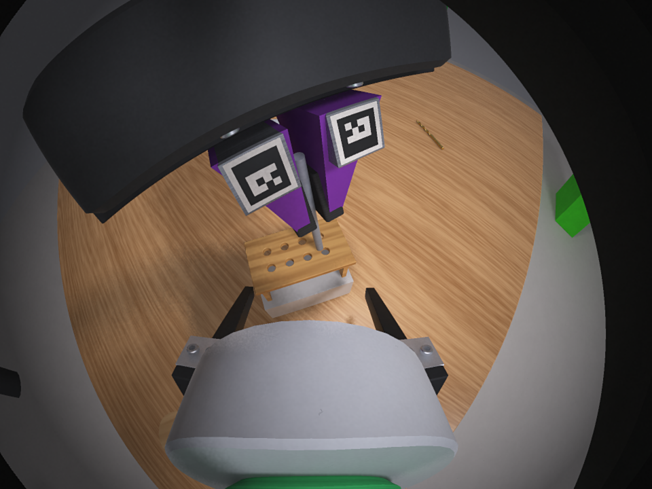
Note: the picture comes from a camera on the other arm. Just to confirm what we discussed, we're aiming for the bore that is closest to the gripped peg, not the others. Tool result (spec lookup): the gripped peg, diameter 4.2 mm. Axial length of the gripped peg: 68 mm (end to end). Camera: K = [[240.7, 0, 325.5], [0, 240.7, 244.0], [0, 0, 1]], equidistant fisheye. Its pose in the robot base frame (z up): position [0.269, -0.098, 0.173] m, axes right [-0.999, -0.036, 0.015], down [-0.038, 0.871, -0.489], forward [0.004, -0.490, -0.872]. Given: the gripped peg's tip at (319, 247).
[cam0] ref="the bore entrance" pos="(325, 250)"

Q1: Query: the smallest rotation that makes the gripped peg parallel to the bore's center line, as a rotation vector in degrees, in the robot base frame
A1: [3, -5, 0]
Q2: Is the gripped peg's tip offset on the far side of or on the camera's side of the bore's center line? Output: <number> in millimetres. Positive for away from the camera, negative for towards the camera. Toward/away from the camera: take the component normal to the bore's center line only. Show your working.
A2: Tip at (319, 247), bore at (325, 250)
Gap along the axis ≈ 0.9 mm
Pushed straight in, it lands at (319, 248)
Its miss has a component of 2.3 px away from the camera
Scale that way ≈ 1.57 px/mm
Offset = 2.3 / 1.57 = 1.5 mm
=> 1.5
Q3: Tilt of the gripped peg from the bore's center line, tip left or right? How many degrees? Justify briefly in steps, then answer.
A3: Tip at (319, 247)
50 mm back along its center line: (306, 191)
If it were straight, that would be at (318, 186)
The difference has a component of 12.3 px left
At about 2.59 px/mm, that's 12.3 / 2.59 = 4.7 mm
Its upper end leans asin(4.7 / 50) = 5° that way, so its tip points right
=> Right, 5 deg
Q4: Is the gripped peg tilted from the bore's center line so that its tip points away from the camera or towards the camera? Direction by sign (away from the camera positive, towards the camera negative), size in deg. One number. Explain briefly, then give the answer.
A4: Tip at (319, 247)
50 mm back along its center line: (306, 191)
If it were straight, that would be at (318, 186)
The difference has a component of 4.5 px towards the camera
At about 1.89 px/mm, that's 4.5 / 1.89 = 2.4 mm
Its upper end leans asin(2.4 / 50) = 3° that way, so its tip points away from the camera
=> 3
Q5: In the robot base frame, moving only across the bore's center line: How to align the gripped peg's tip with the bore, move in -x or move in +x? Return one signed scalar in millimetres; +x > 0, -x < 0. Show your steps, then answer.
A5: Move right ≈ 3.2 mm, along [-1.00, -0.04, 0.00]
Move away from the camera ≈ -1.5 mm, along [0.04, -1.00, 0.00]
x: 3.2 × -1.0 + -1.5 × 0.04 = -3.3 mm
=> -3.3
